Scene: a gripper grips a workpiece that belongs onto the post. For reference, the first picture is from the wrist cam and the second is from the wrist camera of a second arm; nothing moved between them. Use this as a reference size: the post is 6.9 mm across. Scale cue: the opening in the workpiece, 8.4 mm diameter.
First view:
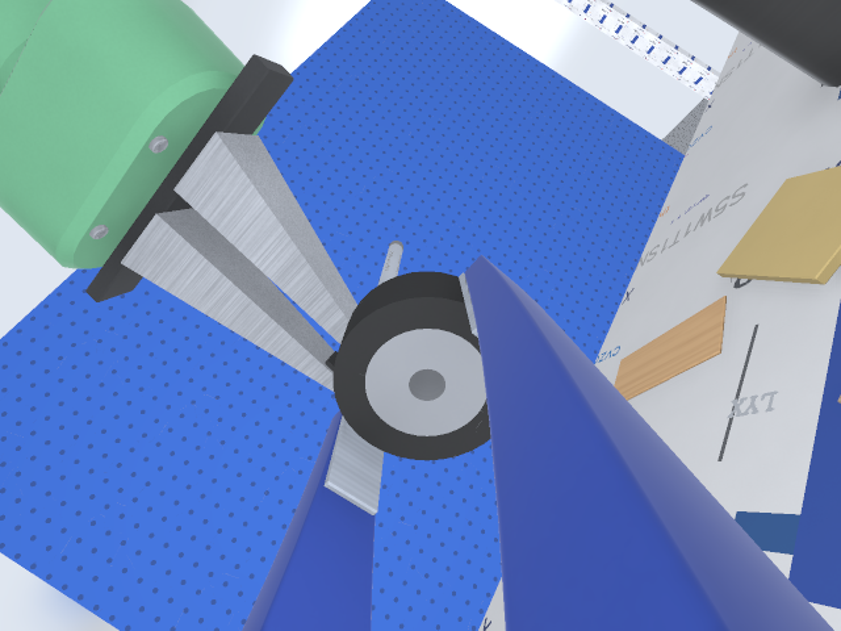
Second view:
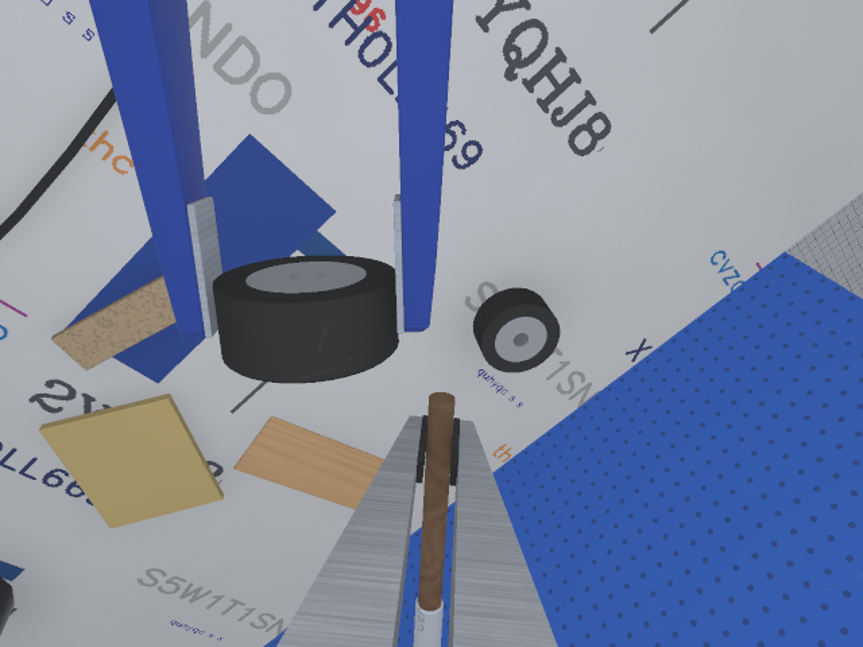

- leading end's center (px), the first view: [426, 348]
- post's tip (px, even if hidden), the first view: [358, 396]
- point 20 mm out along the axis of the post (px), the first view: [347, 439]
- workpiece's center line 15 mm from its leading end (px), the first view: [427, 377]
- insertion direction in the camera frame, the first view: [0.03, -0.44, 0.90]
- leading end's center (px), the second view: [313, 347]
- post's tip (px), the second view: [442, 397]
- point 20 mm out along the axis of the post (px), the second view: [446, 325]
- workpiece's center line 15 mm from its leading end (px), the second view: [308, 289]
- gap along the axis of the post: 13 mm
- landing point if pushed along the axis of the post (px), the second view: [313, 393]
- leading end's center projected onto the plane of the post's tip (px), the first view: [427, 325]
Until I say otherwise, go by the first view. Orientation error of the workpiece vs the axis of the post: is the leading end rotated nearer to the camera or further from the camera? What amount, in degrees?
further, 3°
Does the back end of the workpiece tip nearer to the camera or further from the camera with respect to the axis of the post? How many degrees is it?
nearer, 3°
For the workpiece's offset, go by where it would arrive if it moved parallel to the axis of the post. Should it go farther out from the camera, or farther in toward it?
Farther out from the camera, 29 mm.
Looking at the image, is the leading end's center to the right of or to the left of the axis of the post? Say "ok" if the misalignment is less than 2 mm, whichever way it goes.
right
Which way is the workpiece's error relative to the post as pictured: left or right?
Right
